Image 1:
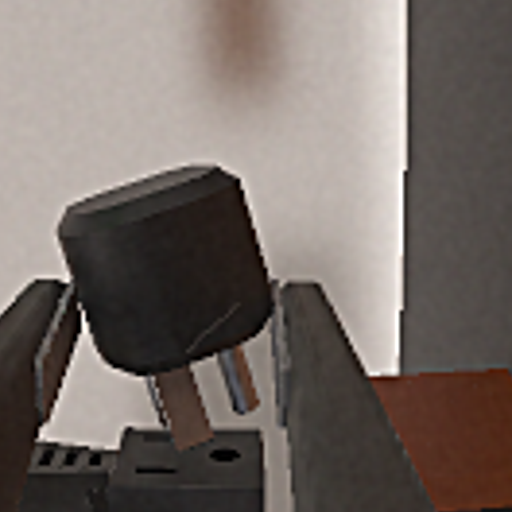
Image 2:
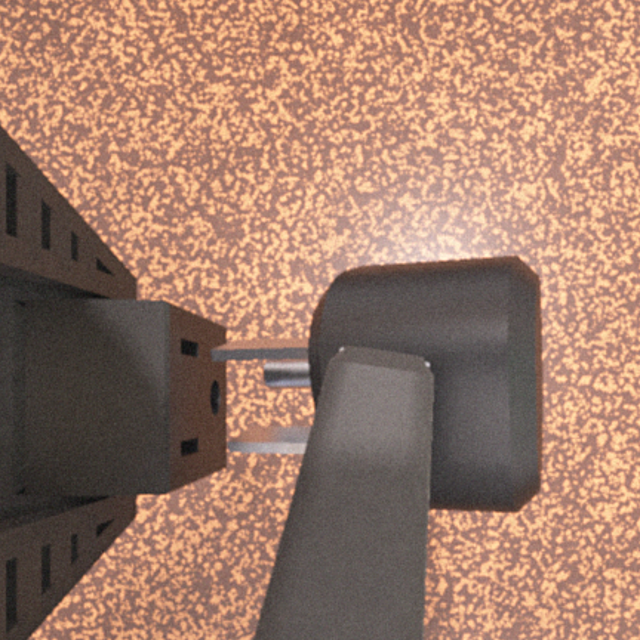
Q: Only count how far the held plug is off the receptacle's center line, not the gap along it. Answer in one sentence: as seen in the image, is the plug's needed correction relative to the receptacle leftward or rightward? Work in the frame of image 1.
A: Its needed correction is leftward.

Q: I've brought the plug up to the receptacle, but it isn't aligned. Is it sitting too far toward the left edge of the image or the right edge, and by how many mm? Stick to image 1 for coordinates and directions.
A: The right edge, 4.3 mm

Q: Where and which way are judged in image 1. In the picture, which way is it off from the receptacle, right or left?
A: right

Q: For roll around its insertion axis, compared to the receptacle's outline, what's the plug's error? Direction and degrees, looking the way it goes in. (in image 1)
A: Counterclockwise 17°

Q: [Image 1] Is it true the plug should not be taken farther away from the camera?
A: Yes

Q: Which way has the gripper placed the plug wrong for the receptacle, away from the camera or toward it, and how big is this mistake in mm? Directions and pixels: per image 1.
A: Away from the camera, 1.7 mm.

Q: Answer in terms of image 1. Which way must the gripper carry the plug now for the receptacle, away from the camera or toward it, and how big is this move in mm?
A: Toward the camera, 1.7 mm.

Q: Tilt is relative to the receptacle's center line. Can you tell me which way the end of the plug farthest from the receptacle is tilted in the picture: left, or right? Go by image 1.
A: Left
